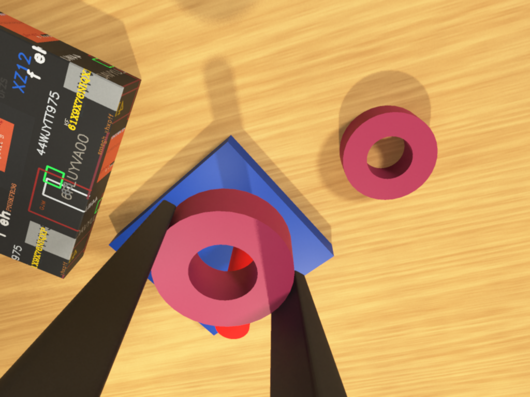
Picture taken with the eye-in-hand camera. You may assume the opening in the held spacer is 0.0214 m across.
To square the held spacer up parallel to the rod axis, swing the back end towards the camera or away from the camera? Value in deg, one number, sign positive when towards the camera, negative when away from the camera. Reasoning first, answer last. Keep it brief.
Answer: If it were straight, the held spacer would be seen about 33° from end-on
It's seen about 34° from end-on
Its back end leans 34 - 33 = 1° away from the camera, so its leading end points towards the camera
Answer: 1
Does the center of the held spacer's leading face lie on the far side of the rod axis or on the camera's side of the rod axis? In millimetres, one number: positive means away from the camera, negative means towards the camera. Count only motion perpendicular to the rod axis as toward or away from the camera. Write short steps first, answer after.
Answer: Leading end at [227, 246], rod at [232, 326]
Gap along the axis ≈ 3.6 mm
Pushed straight on, it lands at [228, 240]
Its miss has a component of 82.7 px towards the camera
Scale that way ≈ 2.17 px/mm
Offset = 82.7 / 2.17 = 38.1 mm
Answer: -38.1
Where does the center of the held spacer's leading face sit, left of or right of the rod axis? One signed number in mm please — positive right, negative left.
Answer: -8.0
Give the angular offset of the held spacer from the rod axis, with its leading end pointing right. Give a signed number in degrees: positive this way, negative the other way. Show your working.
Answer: Leading end at [227, 246]
10 mm back along its center line: [224, 263]
If it were straight, that would be at [222, 262]
The difference has a component of 2.0 px right
At about 3.14 px/mm, that's 2.0 / 3.14 = 0.6 mm
Its back end leans asin(0.6 / 10) = 3° that way, so its leading end points left
Answer: -3
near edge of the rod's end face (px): [235, 312]
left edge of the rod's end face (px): [215, 322]
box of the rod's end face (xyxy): [215, 312, 249, 339]
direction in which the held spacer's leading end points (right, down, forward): [0.00, -0.45, 0.89]
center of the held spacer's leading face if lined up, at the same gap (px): [230, 332]
